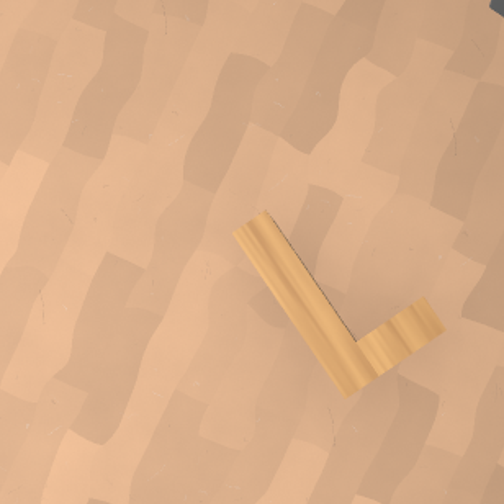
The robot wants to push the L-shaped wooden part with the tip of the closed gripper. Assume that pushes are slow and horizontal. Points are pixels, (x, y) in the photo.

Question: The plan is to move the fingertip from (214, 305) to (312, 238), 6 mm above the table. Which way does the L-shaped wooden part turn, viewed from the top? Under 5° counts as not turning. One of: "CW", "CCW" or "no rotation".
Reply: CW
